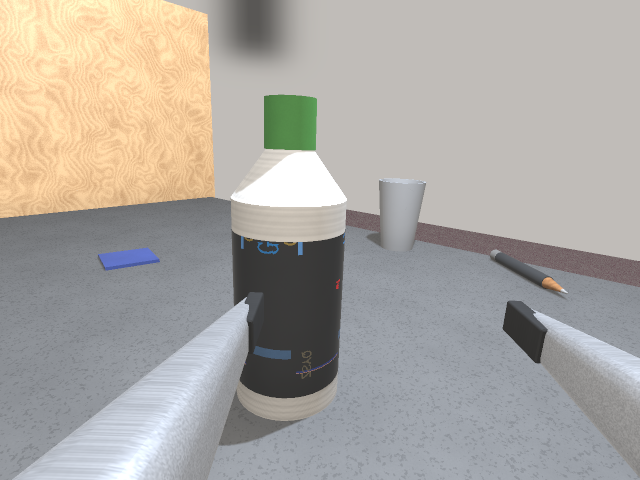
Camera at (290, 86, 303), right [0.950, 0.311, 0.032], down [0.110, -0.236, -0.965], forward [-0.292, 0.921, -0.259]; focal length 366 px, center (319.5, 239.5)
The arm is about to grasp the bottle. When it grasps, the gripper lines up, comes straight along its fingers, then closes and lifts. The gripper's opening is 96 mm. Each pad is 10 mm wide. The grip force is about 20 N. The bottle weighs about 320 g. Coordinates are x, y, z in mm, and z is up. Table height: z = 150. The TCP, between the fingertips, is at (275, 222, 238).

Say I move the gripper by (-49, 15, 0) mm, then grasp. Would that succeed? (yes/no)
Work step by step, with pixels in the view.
Open fingertips: (185, 276) and (386, 283)
Their height above the table: 89 mm
Way in: clear.
Between the pads: nothing. They close 9 mm short of it.
Answer: no

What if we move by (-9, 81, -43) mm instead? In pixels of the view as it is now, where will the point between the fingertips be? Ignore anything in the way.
(384, 317)

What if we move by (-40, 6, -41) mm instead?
(295, 371)
